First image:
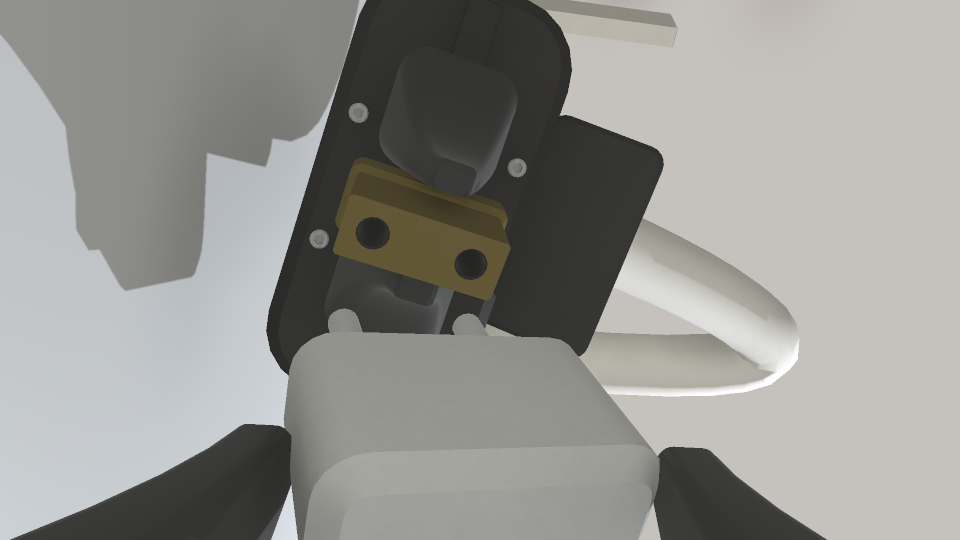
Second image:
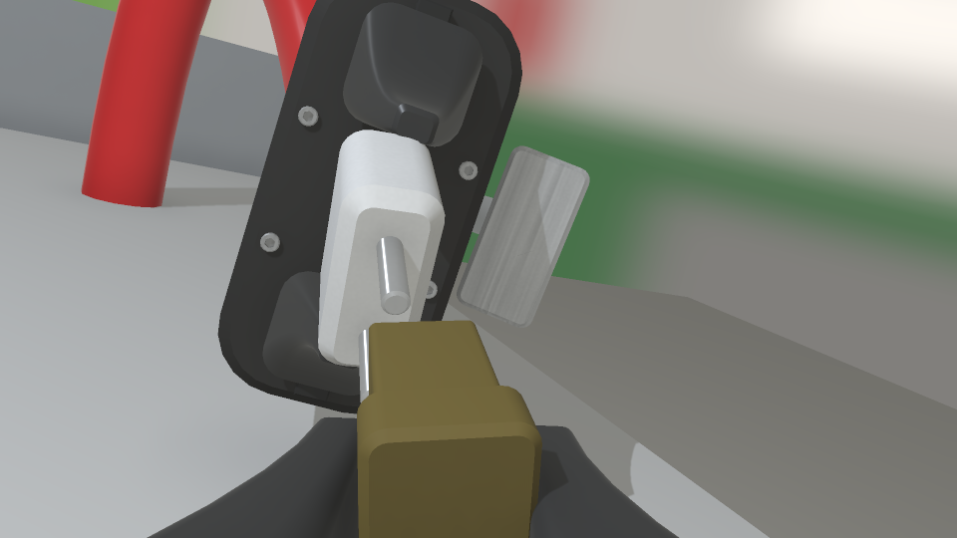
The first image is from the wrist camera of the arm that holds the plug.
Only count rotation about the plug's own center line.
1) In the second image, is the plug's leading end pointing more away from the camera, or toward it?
toward
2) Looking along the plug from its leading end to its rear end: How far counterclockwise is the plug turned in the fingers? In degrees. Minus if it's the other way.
10
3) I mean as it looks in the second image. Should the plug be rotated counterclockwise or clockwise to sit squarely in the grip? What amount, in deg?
clockwise, 10°
